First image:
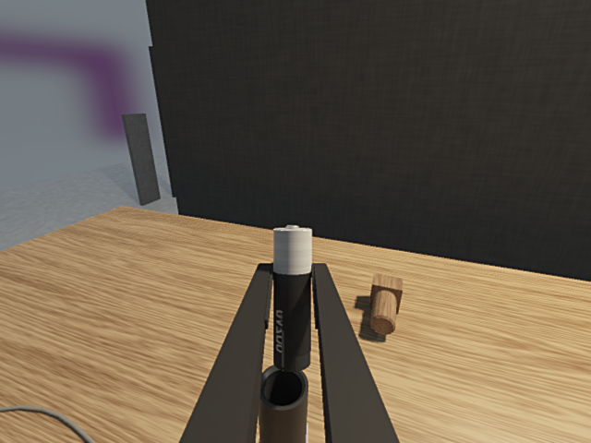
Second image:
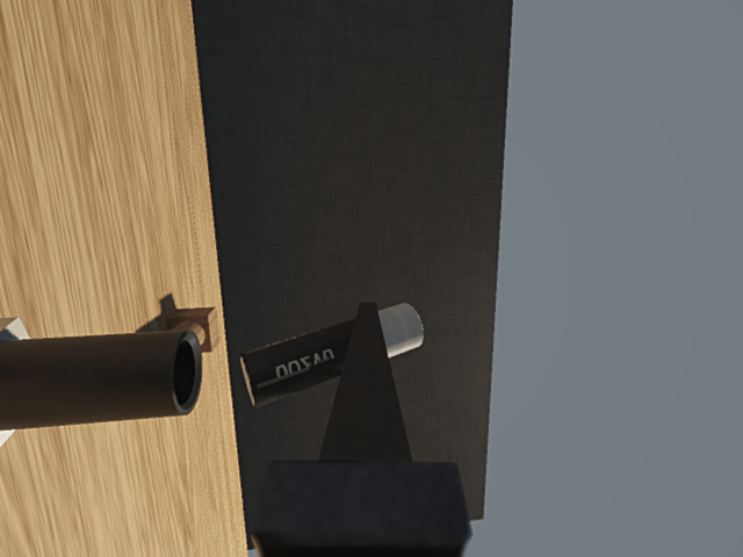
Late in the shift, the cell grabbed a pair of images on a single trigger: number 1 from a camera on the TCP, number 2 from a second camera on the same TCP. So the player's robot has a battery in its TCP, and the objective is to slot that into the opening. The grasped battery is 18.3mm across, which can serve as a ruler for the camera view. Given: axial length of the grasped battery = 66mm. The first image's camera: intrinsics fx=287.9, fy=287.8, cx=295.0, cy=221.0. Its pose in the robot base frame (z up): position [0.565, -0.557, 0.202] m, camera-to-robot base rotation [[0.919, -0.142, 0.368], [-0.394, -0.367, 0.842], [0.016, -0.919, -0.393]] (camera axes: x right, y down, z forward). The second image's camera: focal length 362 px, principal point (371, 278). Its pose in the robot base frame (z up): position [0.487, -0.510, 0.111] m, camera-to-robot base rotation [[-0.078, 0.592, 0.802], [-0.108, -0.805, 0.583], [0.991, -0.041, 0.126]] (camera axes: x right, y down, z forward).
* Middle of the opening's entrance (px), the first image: (282, 384)
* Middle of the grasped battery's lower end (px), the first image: (292, 362)
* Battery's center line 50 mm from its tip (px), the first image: (292, 259)
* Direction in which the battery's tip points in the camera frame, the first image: [0.00, 1.00, 0.03]
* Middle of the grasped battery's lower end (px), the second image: (247, 380)
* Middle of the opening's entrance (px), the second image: (188, 371)
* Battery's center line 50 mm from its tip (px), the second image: (378, 335)
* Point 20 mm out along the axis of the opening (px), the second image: (253, 366)
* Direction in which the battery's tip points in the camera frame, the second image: [-0.88, 0.23, -0.42]
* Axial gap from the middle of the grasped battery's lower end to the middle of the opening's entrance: 17.7 mm
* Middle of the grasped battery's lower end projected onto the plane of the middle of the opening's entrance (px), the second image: (190, 385)
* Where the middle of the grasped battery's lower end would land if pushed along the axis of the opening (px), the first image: (291, 387)
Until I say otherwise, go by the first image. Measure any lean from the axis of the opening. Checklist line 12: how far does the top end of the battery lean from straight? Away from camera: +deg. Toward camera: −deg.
21.4°
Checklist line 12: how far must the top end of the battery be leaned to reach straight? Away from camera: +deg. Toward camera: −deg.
-21.4°
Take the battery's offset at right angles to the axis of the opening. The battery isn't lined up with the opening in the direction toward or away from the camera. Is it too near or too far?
Too near
